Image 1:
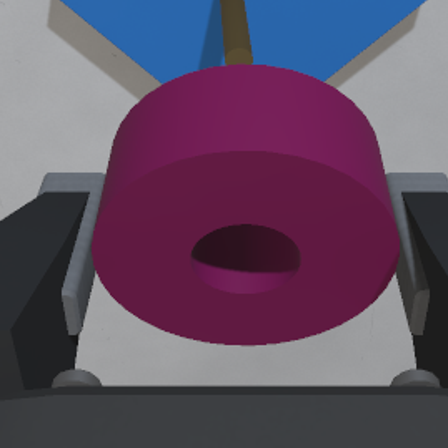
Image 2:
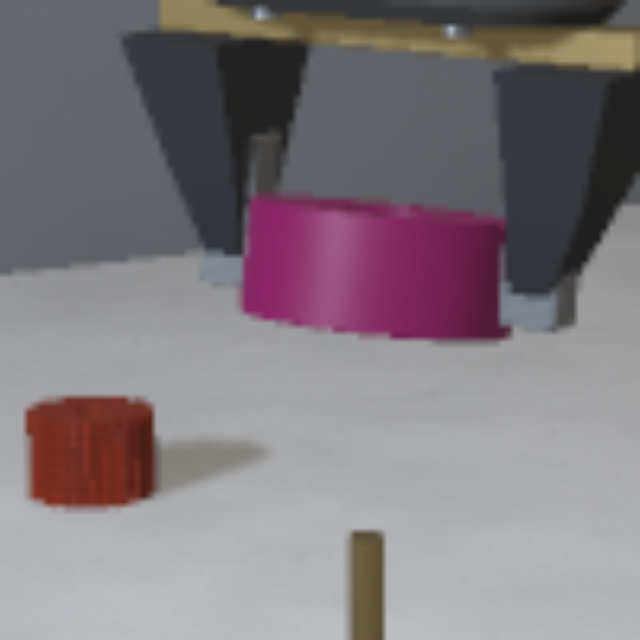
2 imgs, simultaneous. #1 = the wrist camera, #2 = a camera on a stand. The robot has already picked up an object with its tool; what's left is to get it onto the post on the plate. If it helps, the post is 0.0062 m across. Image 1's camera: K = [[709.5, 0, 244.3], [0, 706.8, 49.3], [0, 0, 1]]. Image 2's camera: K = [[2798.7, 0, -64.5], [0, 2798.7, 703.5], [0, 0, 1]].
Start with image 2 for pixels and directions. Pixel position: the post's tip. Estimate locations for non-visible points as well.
[366, 535]

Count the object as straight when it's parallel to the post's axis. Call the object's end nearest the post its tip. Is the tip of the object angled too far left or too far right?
Too far left

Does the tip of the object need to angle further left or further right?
Further right

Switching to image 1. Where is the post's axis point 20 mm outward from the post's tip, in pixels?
[244, 112]

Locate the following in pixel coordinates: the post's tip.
[239, 60]

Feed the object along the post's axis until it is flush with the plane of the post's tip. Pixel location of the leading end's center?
[234, 60]

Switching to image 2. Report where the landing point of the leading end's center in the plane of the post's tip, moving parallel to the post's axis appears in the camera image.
[371, 536]

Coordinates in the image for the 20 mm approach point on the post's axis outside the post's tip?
[367, 422]

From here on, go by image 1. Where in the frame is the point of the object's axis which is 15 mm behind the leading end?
[245, 239]

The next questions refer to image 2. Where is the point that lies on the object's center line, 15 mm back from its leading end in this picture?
[384, 233]

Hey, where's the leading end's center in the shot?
[373, 322]

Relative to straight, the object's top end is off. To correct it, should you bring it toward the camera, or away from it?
toward

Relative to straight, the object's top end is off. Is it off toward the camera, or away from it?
away

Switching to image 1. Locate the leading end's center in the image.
[245, 168]
